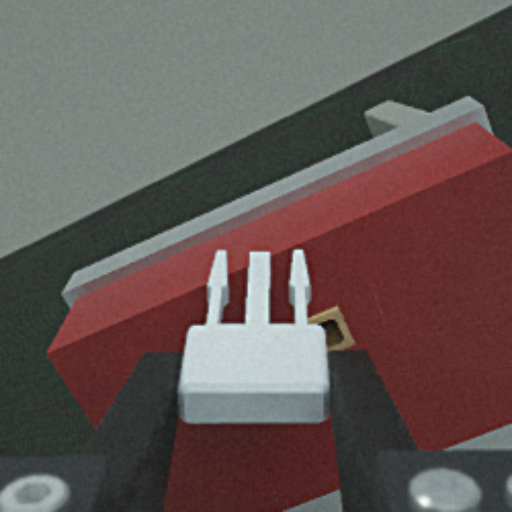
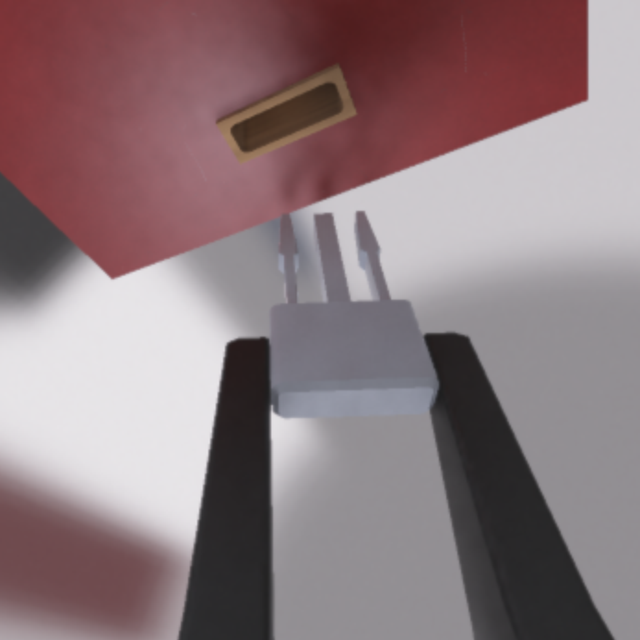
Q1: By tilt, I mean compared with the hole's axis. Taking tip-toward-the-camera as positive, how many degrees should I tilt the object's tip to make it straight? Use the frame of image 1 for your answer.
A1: -8 degrees
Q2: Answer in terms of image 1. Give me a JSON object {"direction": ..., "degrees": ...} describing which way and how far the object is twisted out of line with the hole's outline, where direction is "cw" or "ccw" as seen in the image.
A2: {"direction": "cw", "degrees": 24}
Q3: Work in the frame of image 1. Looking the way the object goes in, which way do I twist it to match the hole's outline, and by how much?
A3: Counterclockwise, 24°
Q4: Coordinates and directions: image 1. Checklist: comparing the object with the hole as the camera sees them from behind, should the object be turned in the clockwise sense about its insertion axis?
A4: No
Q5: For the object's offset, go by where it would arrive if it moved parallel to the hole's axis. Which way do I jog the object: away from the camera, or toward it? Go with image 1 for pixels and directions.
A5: away
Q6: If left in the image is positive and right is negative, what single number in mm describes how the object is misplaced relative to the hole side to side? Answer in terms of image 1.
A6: +7 mm
